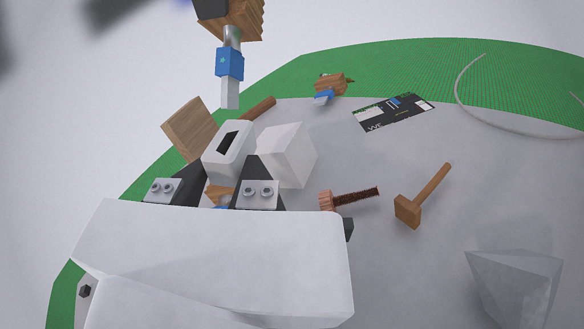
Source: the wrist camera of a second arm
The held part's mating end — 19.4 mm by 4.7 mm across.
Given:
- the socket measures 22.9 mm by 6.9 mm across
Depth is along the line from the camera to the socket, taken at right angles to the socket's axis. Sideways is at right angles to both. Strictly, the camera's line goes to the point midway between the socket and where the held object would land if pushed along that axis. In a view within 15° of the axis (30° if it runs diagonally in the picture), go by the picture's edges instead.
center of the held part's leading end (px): (229, 109)
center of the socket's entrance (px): (226, 141)
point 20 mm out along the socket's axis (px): (218, 110)
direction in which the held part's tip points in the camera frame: [-0.03, 0.97, 0.23]
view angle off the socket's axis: 55 degrees
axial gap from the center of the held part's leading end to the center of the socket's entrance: 14 mm
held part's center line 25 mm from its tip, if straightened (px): (221, 67)
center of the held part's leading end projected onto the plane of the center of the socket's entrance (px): (233, 129)

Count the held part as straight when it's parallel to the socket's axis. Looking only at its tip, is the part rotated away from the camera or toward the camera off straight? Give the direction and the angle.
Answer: Toward the camera, 29°

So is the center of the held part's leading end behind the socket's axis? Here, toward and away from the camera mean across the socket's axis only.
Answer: yes

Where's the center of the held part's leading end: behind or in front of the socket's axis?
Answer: behind

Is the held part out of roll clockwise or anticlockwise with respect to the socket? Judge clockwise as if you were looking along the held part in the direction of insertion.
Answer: anticlockwise

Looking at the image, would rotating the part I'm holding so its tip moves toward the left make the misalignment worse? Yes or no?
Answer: Yes

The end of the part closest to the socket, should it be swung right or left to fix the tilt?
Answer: It should be swung right.
